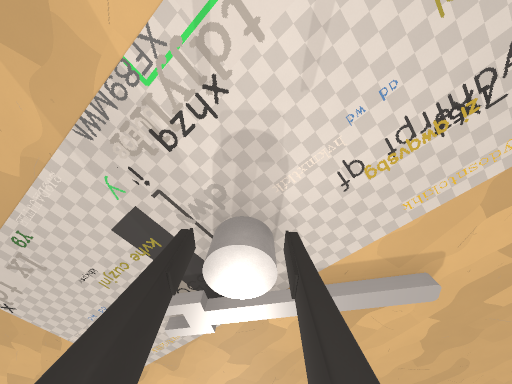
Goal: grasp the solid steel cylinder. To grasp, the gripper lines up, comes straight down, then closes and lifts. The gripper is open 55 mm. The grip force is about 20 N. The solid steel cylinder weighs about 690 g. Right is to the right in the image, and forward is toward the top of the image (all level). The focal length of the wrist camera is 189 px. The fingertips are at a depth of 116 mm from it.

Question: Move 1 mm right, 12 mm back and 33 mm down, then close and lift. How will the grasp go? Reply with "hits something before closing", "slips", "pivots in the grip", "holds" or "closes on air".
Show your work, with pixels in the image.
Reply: Open fingertips: (211, 223) and (280, 225)
Their height above the table: 13 mm
Way in: clear.
The fingers overlap it by 24 mm from their tips.
They meet a corner or a slope.
That's too steep for friction to hold.
Answer: slips

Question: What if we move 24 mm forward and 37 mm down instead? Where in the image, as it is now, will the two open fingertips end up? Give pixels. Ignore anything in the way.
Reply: (205, 179) and (280, 181)

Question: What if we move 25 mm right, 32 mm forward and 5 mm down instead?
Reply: (233, 186) and (331, 189)

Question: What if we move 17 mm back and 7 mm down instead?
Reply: (201, 251) and (281, 253)

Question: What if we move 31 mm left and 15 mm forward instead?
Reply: (138, 216) and (233, 218)
